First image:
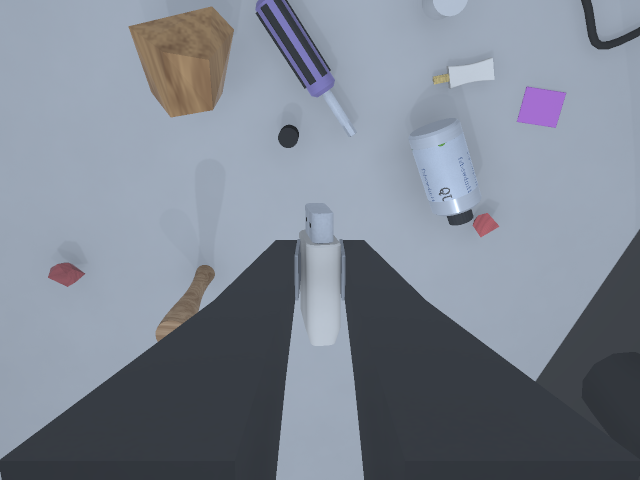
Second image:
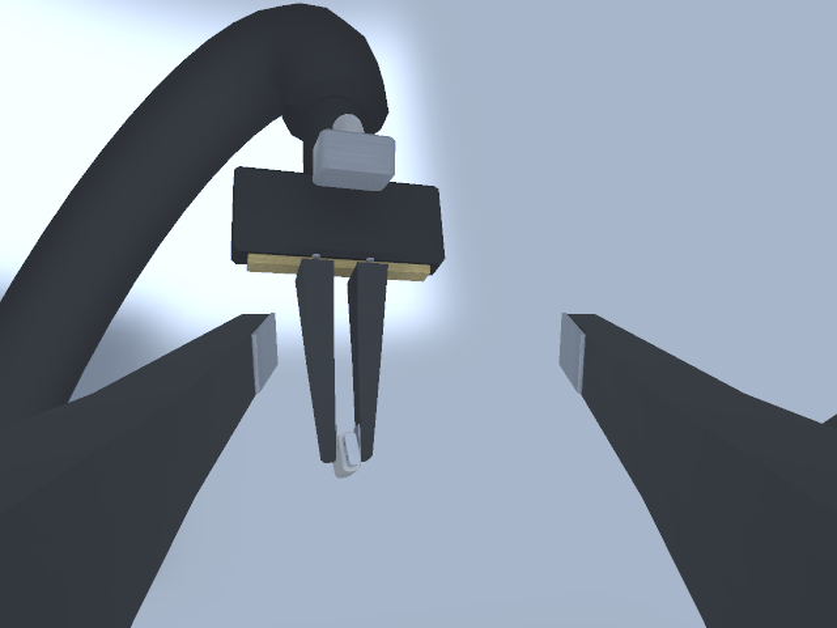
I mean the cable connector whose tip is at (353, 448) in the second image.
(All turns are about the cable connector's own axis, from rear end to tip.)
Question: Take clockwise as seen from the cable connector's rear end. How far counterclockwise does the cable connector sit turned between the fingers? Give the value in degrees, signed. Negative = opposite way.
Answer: -9
